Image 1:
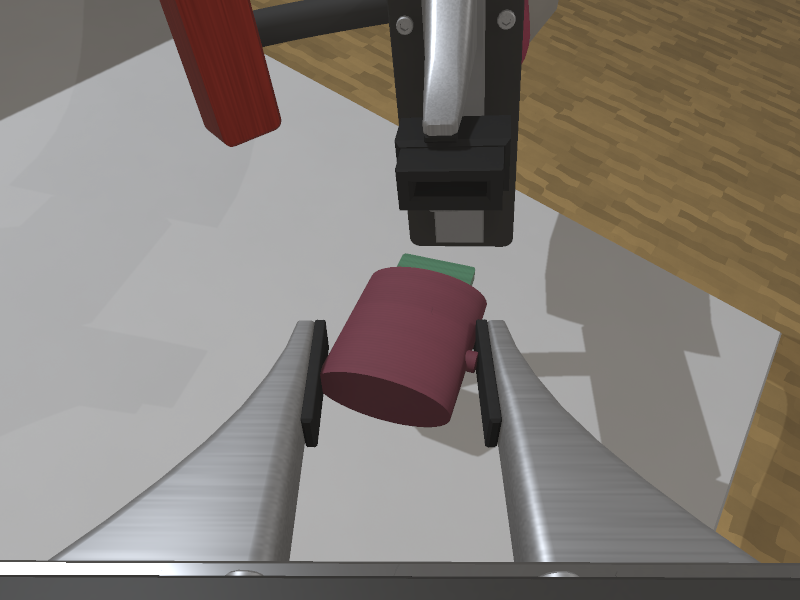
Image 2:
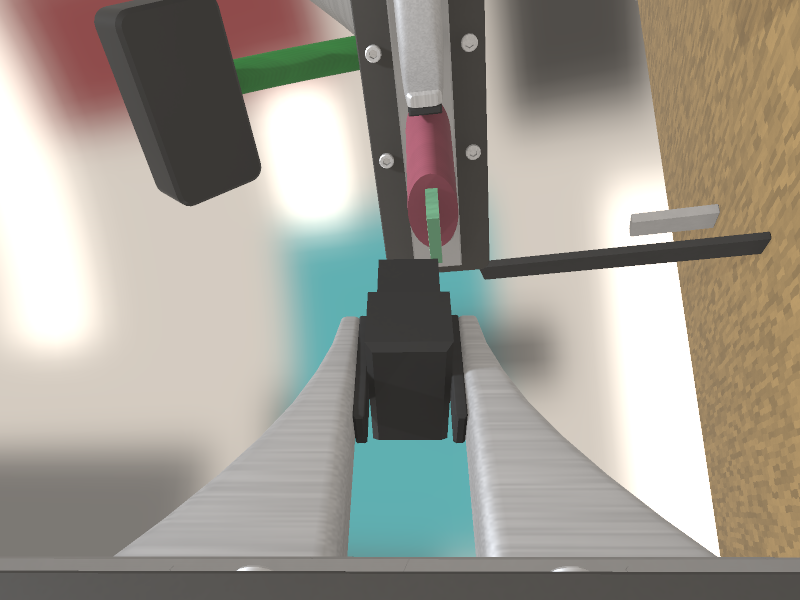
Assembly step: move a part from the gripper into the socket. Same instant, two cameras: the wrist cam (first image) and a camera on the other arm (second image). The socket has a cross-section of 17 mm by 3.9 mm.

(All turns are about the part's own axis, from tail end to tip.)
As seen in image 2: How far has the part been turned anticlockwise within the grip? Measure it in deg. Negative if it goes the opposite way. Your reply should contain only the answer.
0
